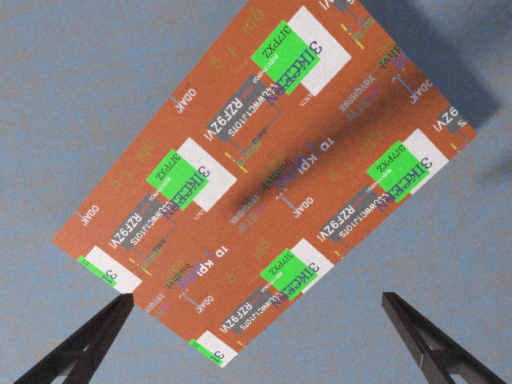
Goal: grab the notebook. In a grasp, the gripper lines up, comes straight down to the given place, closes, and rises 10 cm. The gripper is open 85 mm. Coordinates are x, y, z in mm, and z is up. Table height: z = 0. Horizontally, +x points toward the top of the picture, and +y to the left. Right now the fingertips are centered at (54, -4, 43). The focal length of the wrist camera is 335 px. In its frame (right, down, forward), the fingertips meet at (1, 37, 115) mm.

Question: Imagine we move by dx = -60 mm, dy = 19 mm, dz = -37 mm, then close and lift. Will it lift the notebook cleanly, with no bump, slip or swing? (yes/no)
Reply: no

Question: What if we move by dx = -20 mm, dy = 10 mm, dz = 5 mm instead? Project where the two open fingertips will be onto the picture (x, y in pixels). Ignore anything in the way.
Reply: (104, 358) and (350, 357)

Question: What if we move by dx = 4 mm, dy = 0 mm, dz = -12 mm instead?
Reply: (144, 270) and (371, 269)
